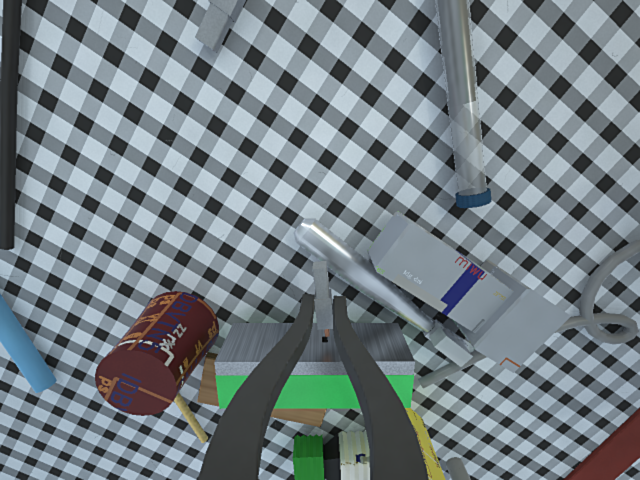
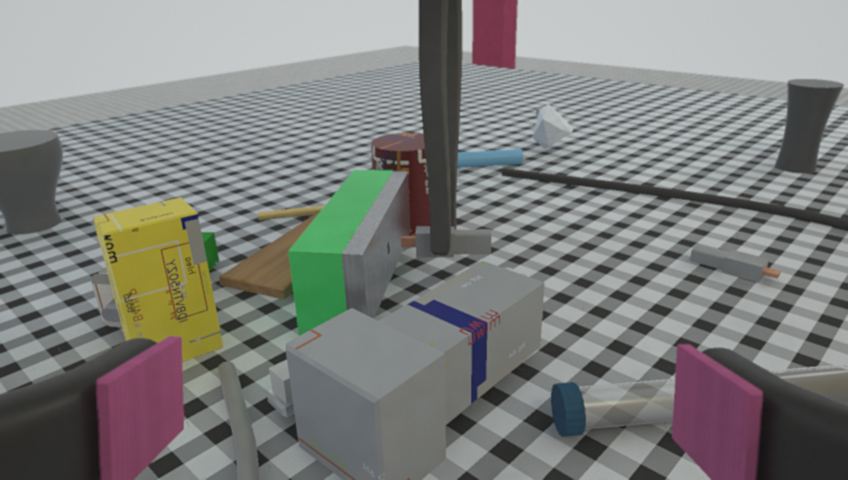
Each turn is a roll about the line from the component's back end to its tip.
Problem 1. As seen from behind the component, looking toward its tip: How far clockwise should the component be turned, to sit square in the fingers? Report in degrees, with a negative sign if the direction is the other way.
0
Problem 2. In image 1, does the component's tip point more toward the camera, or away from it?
Away
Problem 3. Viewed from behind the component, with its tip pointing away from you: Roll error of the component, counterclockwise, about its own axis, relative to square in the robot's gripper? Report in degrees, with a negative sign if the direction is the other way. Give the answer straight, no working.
0
